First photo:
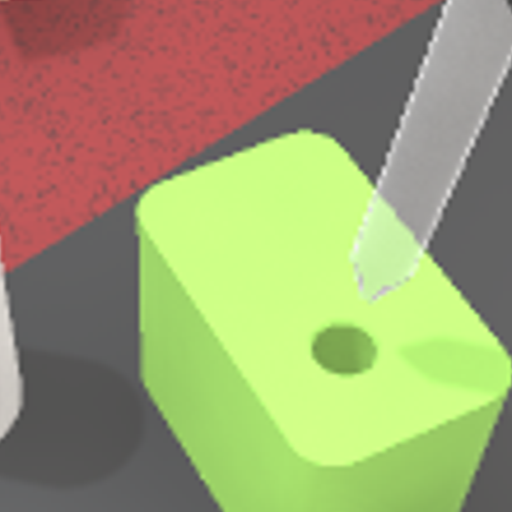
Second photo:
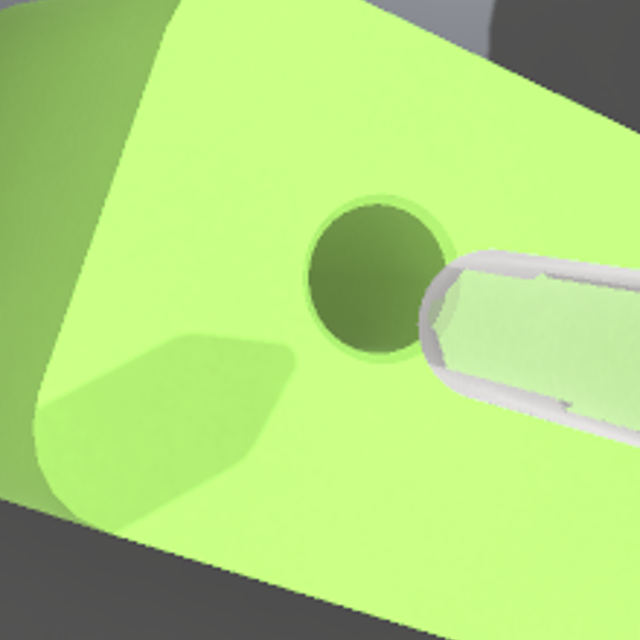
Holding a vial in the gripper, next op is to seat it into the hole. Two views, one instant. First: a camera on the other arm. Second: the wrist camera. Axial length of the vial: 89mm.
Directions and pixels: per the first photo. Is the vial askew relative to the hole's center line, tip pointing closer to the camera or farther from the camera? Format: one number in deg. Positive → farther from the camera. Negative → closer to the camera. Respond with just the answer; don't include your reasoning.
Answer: 2
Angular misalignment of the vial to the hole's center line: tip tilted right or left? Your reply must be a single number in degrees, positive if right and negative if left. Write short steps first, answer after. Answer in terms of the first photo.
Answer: Tip at [368, 295]
50 mm back along its center line: [473, 45]
If it were straight, that would be at [427, 27]
The difference has a component of 48.9 px right
At about 8.41 px/mm, that's 48.9 / 8.41 = 5.8 mm
Its back end leans asin(5.8 / 50) = 7° that way, so its tip points left
Answer: -7
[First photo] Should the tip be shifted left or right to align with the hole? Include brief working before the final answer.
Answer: Tip at [368, 295], hole at [345, 346]
Gap along the axis ≈ 12.0 mm
Pushed straight in, it lands at [358, 343]
Its miss has a component of 12.1 px right
Scale that way ≈ 6.18 px/mm
Offset = 12.1 / 6.18 = 2.0 mm
Answer: Left
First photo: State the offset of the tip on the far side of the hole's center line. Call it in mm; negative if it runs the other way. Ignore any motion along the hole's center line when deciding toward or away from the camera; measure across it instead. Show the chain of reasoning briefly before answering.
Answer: The first photo: tip at [368, 295], hole at [345, 346]
The second photo: tip at [445, 315], hole at [383, 279]
Let g be the gap along the axis, d the offset away from the first photo's camera, and s the offset to the right in the first photo
s ≈ 2.0 mm
In the first photo it looks 8.4 mm out along the axis: 0.62 g + 0.79 d - 0.01 s = 8.4
In the second photo it looks 2.1 mm across the axis (down is positive): 0.85 d + 0.53 s = 2.1
Solving: g = 12.0 mm, d = 1.2 mm
Answer: 1.2
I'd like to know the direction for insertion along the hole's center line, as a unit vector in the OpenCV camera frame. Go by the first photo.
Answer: [0.01, 0.48, 0.88]
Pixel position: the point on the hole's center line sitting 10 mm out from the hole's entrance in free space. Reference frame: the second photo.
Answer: [447, 283]
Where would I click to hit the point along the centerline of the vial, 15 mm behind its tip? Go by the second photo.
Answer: [528, 333]
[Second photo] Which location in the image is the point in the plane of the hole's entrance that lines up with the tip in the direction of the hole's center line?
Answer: [368, 308]
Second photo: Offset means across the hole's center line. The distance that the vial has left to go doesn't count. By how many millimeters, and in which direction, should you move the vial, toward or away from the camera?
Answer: 1.0 mm away from the camera
